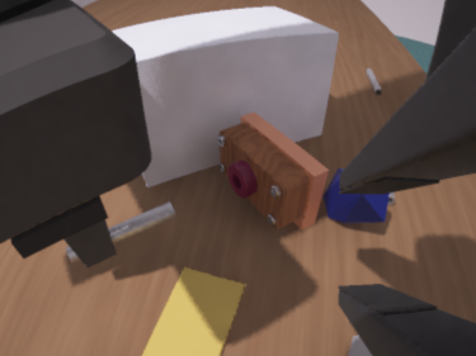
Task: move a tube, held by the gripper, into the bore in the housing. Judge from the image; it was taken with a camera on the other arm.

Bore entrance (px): [236, 181]
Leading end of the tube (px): [172, 209]
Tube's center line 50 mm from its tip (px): [83, 248]
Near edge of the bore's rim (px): [239, 180]
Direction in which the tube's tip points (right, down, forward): [0.87, -0.39, 0.31]
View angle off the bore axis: 66°
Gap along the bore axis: 39.6 mm
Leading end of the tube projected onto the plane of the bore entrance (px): [236, 181]
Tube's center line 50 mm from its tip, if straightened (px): [84, 250]
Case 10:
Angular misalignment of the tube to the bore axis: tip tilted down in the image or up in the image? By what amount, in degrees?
Down, 1°
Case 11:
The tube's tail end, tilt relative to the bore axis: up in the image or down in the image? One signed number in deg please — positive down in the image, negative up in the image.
-1
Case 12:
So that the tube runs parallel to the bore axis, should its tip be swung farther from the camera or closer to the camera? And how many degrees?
Farther, 2°
